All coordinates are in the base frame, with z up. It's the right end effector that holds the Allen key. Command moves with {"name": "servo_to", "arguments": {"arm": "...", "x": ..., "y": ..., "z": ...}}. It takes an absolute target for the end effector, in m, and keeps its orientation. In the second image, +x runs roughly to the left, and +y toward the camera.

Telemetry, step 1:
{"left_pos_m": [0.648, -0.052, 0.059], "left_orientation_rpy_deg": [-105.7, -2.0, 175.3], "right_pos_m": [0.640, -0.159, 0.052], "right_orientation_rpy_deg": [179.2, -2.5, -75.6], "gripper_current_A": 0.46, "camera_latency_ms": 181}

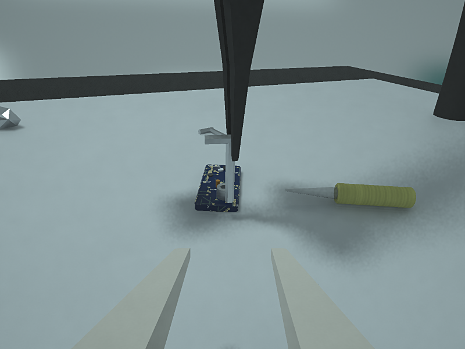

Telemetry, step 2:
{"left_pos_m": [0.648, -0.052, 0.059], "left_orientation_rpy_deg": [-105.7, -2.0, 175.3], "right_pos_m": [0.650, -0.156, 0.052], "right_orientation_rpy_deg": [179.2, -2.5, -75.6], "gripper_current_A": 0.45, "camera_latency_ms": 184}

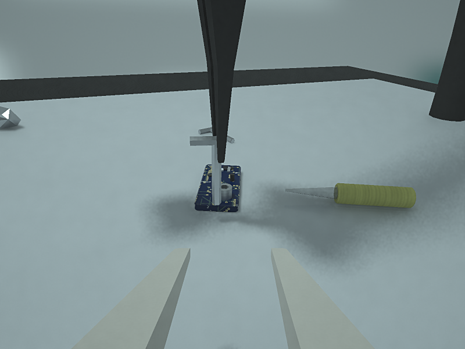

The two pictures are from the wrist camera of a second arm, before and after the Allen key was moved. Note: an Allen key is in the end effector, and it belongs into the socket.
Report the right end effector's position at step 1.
[0.640, -0.159, 0.052]
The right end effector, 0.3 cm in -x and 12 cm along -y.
{"name": "servo_to", "arguments": {"arm": "right", "x": 0.647, "y": -0.276, "z": 0.052}}
